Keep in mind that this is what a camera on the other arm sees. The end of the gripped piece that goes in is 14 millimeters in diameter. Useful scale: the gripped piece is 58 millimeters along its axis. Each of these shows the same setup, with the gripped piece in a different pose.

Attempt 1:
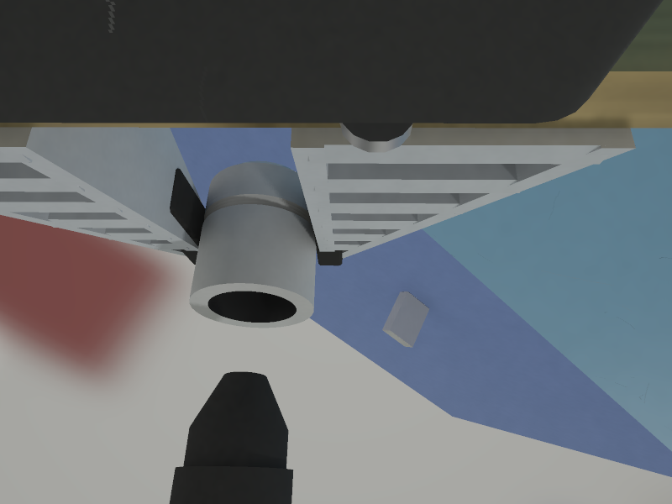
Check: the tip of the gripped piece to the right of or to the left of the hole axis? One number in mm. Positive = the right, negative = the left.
0.0

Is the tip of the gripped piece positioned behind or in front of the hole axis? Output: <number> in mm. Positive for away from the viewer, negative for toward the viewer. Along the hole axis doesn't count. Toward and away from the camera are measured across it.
0.1

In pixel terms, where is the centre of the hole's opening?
(252, 308)

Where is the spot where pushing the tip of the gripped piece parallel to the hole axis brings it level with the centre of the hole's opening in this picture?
(252, 308)

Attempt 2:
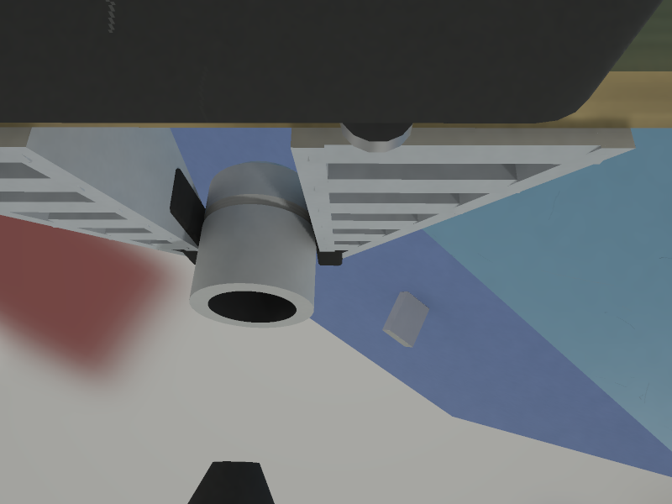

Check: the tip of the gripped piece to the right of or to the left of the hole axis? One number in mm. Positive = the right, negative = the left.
0.0

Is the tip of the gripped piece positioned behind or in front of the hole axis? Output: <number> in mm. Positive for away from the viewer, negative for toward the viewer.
0.0

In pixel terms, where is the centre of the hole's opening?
(252, 308)

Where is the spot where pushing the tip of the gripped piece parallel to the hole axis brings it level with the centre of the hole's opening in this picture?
(252, 308)

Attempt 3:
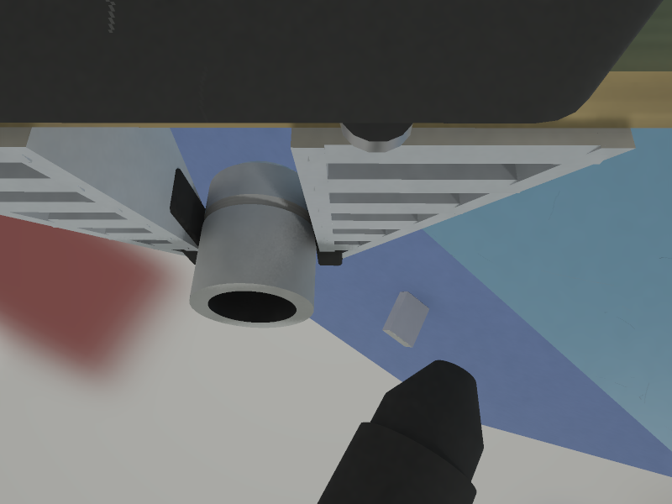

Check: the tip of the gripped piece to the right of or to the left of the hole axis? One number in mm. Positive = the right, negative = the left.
30.4

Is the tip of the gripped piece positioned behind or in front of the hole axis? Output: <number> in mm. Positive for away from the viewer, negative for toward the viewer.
-5.0

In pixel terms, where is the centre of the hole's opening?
(252, 308)

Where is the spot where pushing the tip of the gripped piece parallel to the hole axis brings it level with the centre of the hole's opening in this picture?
(445, 297)

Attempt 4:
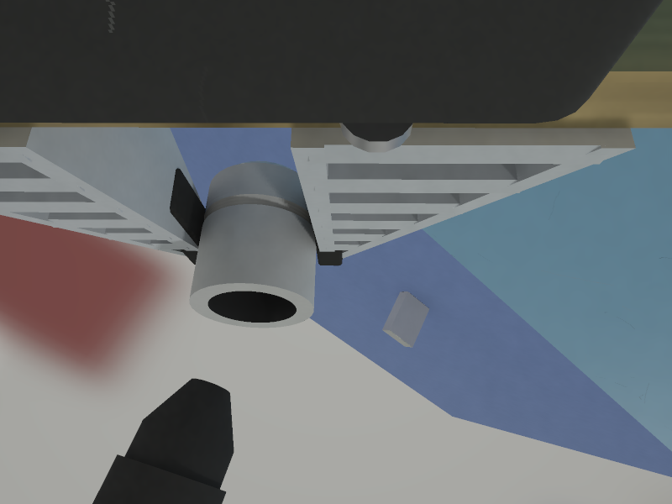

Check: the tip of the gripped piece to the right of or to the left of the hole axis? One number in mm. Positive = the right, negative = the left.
-5.0

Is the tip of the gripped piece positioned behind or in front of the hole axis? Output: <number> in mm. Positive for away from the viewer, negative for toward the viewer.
3.8

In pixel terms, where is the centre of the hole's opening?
(252, 308)

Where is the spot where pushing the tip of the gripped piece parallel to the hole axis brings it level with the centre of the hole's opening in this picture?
(221, 313)

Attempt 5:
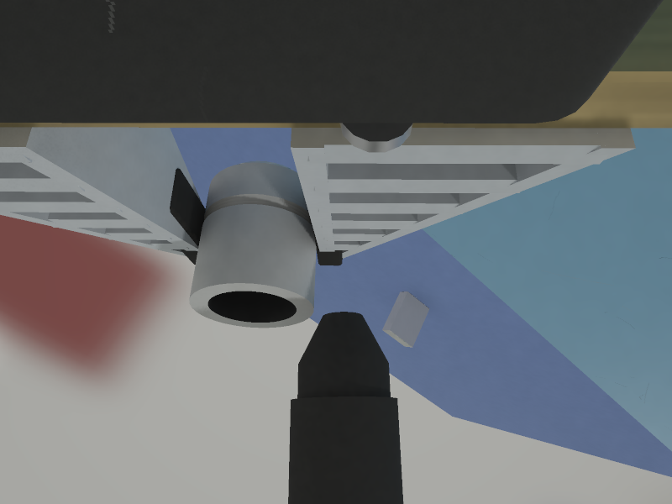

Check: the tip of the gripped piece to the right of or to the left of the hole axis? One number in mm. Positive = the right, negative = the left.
14.6

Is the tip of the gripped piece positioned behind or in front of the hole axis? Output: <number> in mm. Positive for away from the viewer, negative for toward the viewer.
-2.1

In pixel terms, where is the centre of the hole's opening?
(252, 308)

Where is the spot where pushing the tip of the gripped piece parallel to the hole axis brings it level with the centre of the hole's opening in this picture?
(342, 307)

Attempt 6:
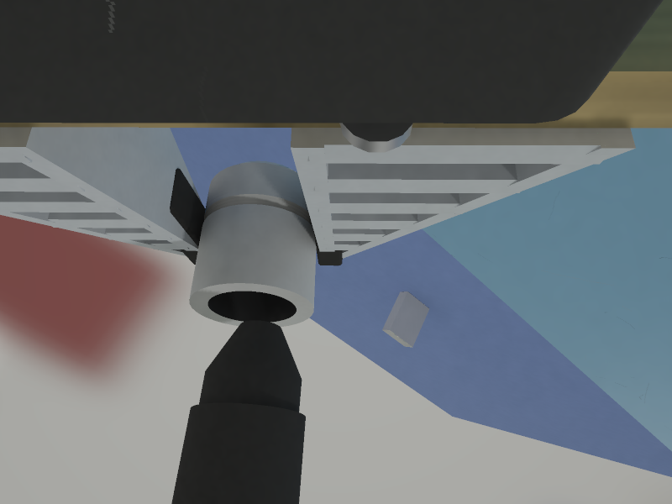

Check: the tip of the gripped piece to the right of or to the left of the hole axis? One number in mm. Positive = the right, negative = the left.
1.6

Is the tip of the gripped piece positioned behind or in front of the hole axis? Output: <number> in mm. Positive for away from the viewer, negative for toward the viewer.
-2.8

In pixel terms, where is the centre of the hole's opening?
(252, 308)

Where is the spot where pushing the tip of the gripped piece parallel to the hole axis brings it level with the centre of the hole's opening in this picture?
(263, 302)

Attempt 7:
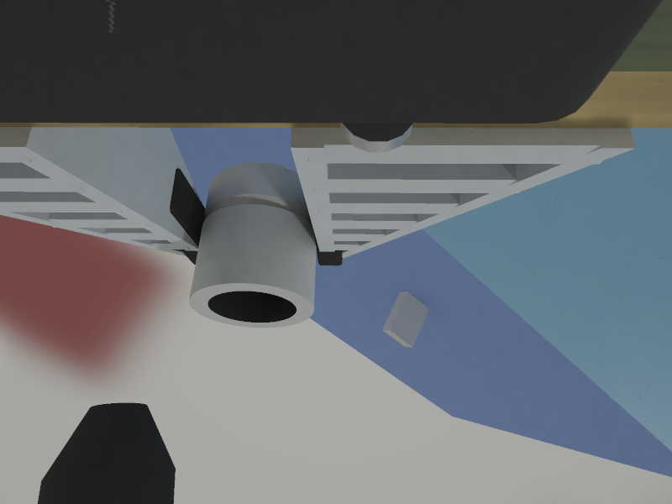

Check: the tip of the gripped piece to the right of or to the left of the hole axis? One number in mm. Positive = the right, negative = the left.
-15.8

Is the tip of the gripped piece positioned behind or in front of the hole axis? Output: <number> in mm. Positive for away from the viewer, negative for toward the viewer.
-6.2

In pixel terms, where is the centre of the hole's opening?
(252, 308)

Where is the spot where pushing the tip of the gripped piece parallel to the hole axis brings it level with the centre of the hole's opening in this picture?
(148, 279)

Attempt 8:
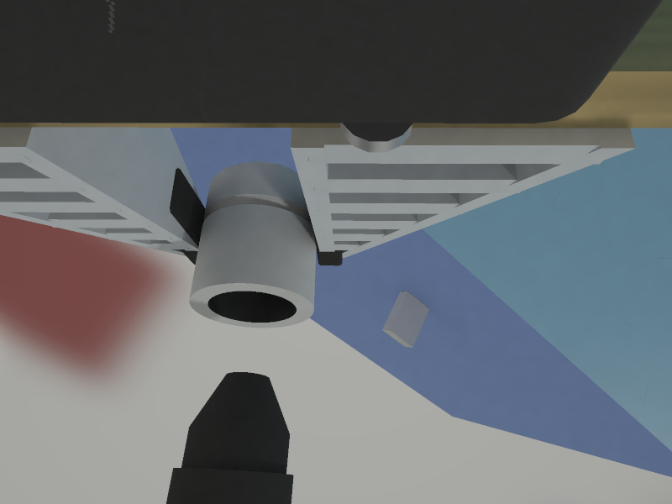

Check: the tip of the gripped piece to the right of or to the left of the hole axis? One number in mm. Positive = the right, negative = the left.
0.4

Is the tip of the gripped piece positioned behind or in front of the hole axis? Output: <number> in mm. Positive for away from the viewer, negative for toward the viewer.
-1.5

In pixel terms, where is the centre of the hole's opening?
(252, 308)

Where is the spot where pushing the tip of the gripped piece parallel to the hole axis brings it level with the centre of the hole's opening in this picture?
(255, 305)
